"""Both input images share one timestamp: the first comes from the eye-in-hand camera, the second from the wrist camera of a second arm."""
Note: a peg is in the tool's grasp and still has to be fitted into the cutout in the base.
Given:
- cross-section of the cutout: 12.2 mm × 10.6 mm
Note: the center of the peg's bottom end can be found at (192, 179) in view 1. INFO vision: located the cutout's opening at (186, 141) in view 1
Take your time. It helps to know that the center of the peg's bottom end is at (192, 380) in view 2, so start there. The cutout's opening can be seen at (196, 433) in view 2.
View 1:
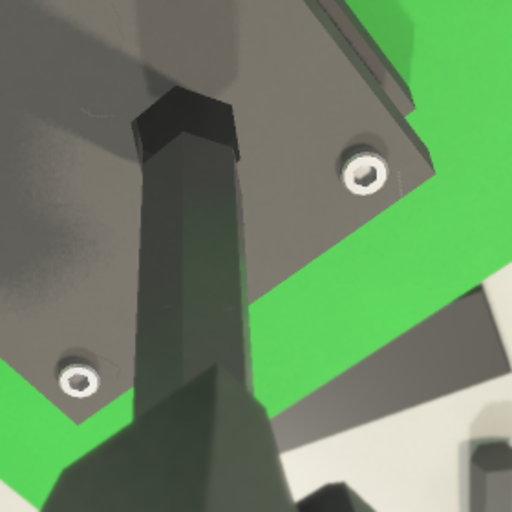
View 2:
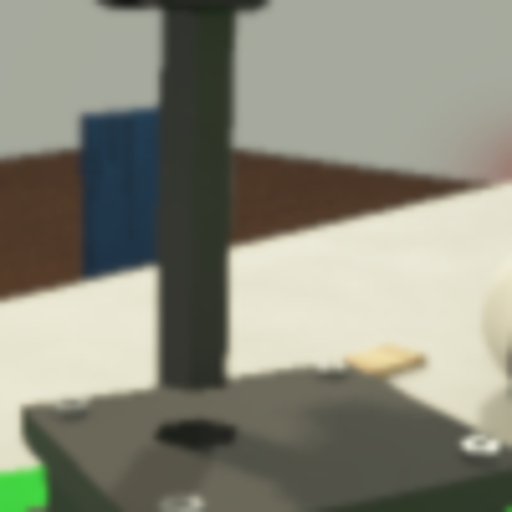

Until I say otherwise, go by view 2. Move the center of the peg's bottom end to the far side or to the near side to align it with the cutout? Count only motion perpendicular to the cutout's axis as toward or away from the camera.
Near side

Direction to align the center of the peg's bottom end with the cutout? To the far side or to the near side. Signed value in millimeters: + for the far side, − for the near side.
-0.8

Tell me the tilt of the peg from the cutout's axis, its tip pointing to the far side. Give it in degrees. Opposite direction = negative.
-2.0

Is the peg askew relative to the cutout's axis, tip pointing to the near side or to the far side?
Near side

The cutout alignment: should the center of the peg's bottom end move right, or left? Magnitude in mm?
0.4 mm right
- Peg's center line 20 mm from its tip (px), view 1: (194, 294)
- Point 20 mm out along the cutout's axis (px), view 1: (187, 240)
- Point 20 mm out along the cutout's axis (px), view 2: (196, 285)
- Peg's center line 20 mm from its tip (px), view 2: (194, 228)
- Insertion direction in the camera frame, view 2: [-0.02, 0.98, 0.18]
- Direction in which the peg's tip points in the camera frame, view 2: [-0.03, 0.99, 0.15]
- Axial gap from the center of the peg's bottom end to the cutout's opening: 7.1 mm
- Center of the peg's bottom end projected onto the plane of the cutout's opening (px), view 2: (192, 431)
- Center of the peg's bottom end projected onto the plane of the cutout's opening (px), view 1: (192, 146)

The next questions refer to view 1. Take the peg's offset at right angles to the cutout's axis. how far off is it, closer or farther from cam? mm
farther, 0.6 mm

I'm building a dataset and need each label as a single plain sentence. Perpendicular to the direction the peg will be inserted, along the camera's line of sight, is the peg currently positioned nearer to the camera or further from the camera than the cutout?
It is positioned further from the camera.
